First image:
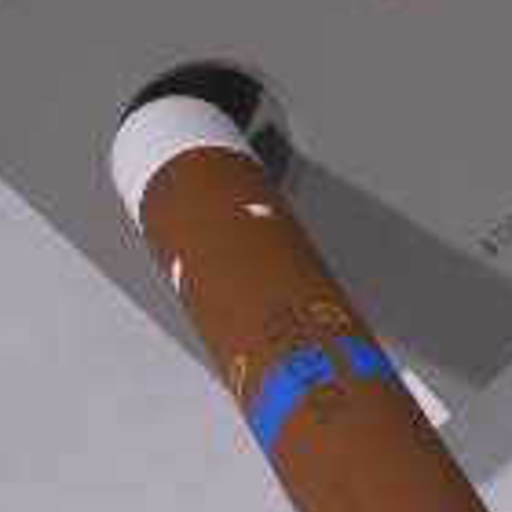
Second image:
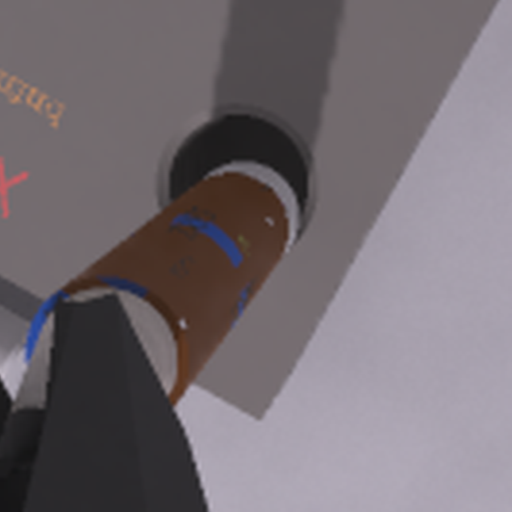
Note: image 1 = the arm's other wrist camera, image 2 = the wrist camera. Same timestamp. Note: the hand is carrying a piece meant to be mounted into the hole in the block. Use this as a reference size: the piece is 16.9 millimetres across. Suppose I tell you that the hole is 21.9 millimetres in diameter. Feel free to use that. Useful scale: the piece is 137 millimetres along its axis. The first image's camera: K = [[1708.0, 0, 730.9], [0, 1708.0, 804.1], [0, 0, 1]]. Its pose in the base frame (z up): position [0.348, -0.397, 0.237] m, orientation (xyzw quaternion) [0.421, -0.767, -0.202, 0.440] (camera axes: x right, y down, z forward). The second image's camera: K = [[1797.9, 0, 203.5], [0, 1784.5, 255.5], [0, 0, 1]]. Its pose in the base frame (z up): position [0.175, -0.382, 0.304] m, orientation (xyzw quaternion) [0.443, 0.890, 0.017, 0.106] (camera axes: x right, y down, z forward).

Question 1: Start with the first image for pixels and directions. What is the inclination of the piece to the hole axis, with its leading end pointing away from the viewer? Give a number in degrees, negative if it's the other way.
2

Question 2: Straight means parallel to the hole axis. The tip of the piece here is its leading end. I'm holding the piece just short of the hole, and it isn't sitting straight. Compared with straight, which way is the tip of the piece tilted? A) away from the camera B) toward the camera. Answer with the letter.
A

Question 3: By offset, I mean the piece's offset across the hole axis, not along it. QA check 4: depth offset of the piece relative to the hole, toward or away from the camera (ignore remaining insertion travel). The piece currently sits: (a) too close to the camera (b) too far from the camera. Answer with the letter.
a

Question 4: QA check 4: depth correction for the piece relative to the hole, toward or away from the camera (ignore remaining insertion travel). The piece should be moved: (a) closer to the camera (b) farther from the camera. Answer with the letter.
b

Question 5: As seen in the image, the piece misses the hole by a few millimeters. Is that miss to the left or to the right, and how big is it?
To the left, 3.8 mm

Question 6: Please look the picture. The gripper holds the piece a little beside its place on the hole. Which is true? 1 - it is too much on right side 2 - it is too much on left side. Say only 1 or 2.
2

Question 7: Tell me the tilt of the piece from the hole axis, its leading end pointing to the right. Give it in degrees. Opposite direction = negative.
2

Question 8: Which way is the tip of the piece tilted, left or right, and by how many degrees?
Right, 2 degrees

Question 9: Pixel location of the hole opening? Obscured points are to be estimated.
(213, 157)

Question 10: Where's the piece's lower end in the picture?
(177, 158)

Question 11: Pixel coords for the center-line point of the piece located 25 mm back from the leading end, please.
(237, 258)

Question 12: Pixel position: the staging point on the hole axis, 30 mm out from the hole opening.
(300, 278)

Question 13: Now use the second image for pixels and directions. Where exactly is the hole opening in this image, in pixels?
(236, 185)

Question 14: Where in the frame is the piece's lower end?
(245, 215)

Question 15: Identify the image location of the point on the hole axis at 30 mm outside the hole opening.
(202, 204)

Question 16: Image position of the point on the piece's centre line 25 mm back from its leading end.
(220, 241)

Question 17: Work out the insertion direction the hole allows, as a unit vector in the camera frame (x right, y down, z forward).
[0.17, -0.12, 0.98]

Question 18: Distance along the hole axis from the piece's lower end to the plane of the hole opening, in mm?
0.5 mm

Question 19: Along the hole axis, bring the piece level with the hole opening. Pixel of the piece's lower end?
(245, 214)

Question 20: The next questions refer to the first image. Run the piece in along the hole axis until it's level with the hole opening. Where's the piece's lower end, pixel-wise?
(176, 156)

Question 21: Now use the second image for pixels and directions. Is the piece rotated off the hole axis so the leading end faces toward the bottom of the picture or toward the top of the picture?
Up

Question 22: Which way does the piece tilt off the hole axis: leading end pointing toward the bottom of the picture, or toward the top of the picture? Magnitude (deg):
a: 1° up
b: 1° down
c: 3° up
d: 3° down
c
